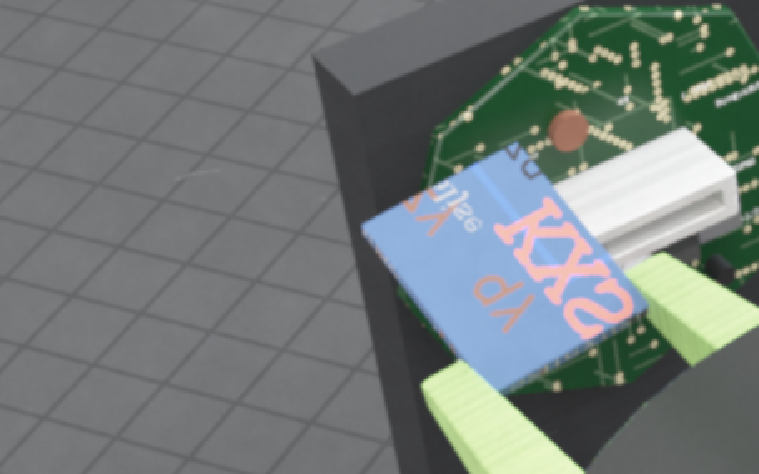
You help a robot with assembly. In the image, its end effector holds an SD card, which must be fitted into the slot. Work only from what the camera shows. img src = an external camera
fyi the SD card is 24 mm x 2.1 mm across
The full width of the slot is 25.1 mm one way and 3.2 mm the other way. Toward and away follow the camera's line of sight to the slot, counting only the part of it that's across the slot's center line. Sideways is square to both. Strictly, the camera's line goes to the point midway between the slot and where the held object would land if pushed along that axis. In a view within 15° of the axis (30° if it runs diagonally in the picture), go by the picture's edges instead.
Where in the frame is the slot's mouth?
[651, 231]

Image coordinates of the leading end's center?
[440, 187]

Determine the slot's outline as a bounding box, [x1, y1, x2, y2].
[575, 189, 725, 274]

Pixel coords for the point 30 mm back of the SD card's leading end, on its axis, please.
[563, 343]

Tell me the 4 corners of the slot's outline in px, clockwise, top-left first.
[575, 256], [723, 189], [725, 207], [577, 274]

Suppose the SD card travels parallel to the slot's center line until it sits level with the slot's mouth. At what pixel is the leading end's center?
[413, 160]

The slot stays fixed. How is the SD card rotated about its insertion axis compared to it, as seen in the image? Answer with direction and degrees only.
counterclockwise 5 degrees

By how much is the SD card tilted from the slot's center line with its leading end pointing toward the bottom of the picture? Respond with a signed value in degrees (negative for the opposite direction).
-6

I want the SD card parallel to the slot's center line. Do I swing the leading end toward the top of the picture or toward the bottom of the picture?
Down

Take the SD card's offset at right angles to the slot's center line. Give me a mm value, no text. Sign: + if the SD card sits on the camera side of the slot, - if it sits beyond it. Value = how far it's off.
41.7

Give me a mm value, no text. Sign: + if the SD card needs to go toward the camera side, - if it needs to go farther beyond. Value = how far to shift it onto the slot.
-41.7

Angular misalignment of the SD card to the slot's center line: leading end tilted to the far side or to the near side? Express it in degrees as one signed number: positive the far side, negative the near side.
-15
